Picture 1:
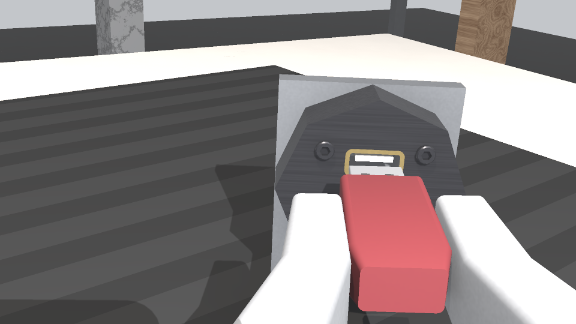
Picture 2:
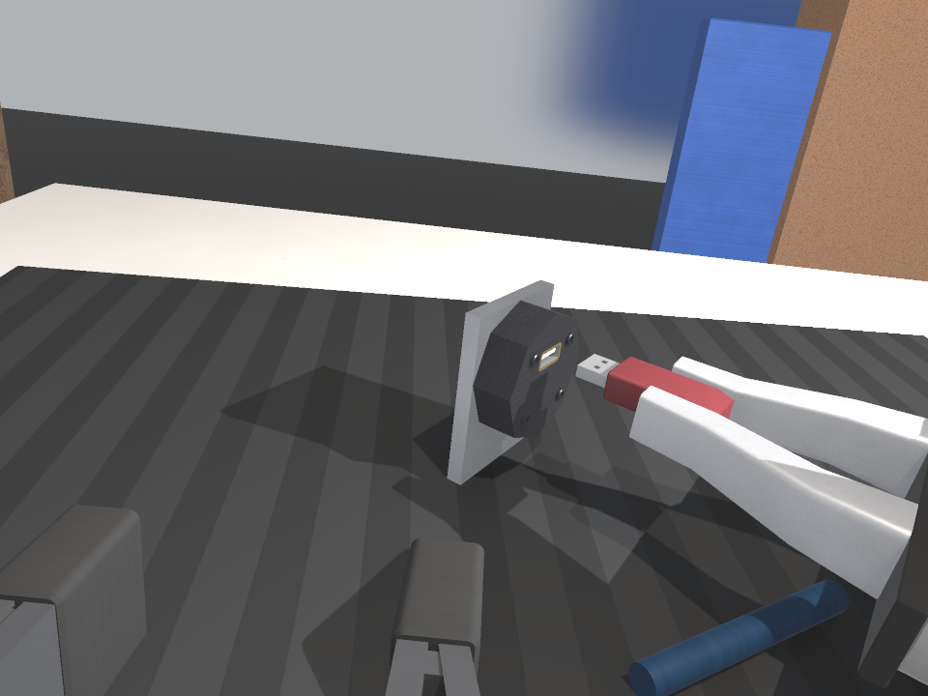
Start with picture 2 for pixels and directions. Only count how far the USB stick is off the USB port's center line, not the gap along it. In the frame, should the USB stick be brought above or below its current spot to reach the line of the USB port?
Below
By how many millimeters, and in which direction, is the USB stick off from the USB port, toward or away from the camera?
3.0 mm toward the camera
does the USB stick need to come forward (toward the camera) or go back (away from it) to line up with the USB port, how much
back, 3.0 mm
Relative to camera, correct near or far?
Far
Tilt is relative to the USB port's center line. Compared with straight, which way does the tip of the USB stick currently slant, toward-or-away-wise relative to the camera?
Away from the camera
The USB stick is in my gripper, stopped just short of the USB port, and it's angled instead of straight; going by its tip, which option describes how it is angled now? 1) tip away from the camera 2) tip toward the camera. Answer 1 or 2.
1
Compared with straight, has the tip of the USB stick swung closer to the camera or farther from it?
farther
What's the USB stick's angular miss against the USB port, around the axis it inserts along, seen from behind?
2 degrees counterclockwise
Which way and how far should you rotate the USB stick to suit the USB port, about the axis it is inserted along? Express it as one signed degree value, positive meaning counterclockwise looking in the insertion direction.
-2°
